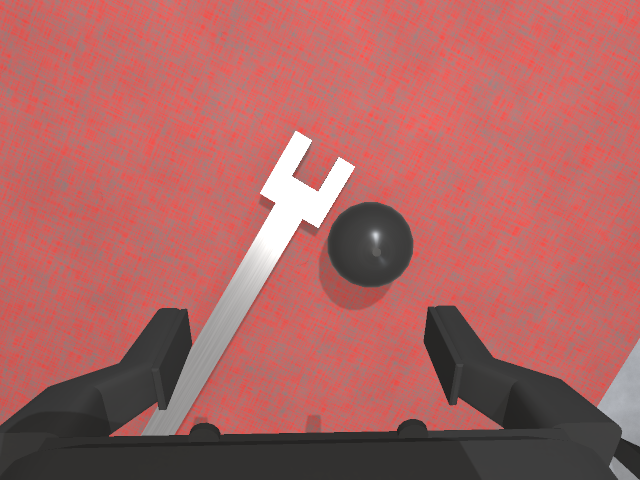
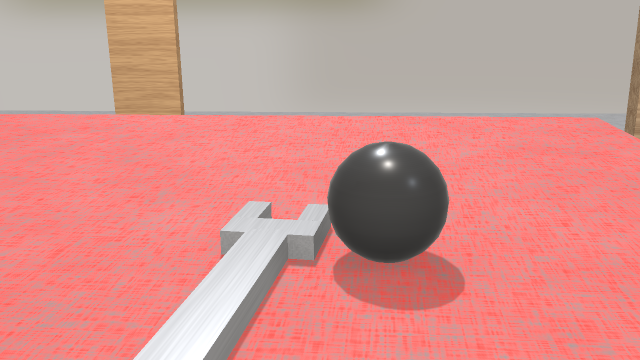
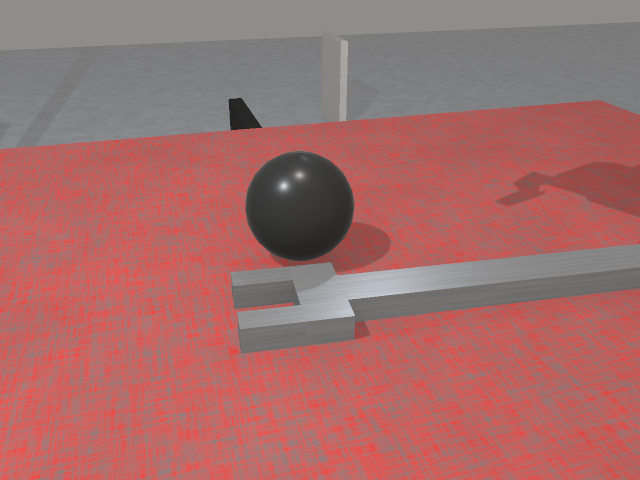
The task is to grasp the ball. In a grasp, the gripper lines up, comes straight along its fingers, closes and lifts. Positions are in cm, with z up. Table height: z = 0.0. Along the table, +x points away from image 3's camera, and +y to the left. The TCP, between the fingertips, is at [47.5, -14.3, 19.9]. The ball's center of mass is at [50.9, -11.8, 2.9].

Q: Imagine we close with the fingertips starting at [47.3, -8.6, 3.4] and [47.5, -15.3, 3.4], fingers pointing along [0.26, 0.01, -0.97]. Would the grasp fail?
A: Yes
